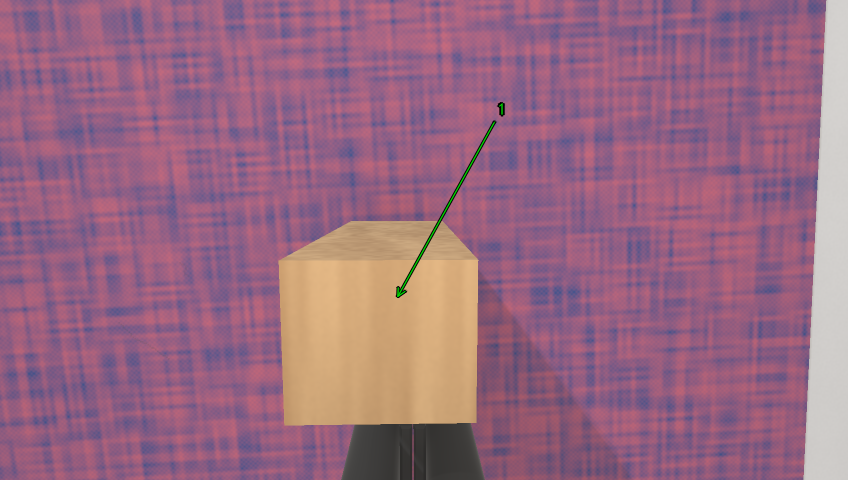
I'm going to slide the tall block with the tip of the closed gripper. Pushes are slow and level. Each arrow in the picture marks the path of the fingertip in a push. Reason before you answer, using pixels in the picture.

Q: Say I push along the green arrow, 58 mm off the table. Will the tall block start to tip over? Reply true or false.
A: Center of mass: [391, 286]
Path: [494, 122] to [397, 296]
The push is 58 mm up, and the edge of the base is 12 mm past the center of mass.
Tipping takes table friction over about 0.2, and most tables have more.
Answer: true
